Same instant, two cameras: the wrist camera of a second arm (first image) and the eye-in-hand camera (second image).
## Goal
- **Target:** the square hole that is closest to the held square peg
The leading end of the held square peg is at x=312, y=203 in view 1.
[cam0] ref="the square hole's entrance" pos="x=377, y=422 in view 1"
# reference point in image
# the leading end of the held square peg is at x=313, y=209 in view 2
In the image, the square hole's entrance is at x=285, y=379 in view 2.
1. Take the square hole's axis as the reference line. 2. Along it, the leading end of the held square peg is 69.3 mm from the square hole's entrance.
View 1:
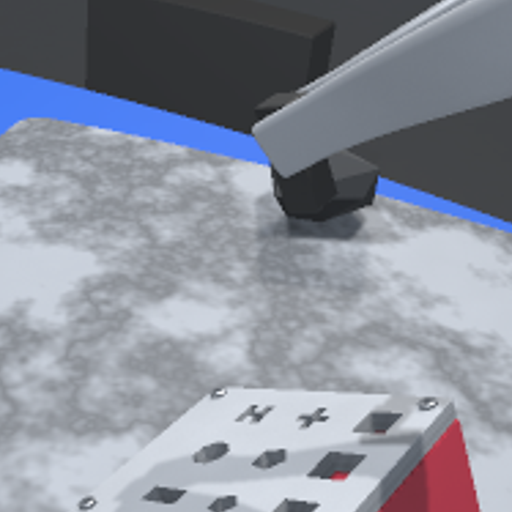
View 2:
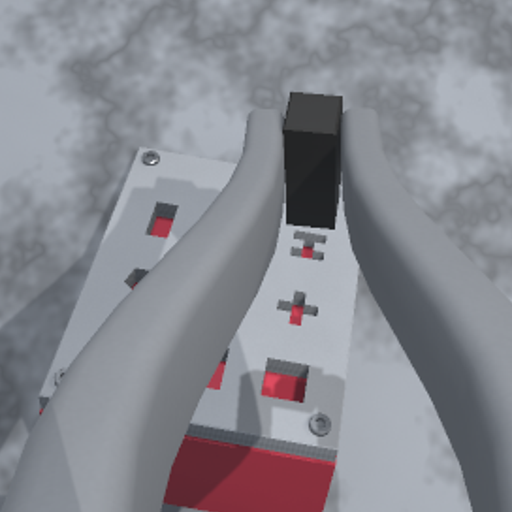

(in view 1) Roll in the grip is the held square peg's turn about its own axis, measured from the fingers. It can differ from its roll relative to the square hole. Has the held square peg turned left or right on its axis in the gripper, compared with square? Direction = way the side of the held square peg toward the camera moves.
left
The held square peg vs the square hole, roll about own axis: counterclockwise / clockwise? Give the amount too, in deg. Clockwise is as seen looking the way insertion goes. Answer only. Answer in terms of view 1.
0°
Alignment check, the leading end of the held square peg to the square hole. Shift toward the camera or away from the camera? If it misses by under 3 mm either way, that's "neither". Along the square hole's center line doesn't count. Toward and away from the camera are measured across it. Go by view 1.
neither
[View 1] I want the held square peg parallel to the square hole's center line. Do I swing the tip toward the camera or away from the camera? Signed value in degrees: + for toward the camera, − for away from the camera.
8
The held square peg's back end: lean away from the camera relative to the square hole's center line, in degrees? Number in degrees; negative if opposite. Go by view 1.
-8
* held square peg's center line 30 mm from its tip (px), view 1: x=281, y=101
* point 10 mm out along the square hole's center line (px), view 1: x=369, y=393
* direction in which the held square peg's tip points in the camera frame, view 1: [0.28, 0.75, 0.59]
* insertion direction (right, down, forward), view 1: [0.29, 0.83, 0.48]
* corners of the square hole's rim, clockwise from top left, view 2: x=267, y=357, x=309, y=365, x=303, y=403, x=260, y=395
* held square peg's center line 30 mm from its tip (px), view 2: x=313, y=113
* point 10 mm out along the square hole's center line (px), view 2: x=288, y=359
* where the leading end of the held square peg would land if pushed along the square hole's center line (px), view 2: x=285, y=379
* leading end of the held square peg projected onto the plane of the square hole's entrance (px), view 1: x=377, y=422
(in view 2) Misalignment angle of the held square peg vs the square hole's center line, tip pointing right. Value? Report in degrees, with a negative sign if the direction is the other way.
6
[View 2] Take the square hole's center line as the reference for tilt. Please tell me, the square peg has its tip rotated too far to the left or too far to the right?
Too far to the right.
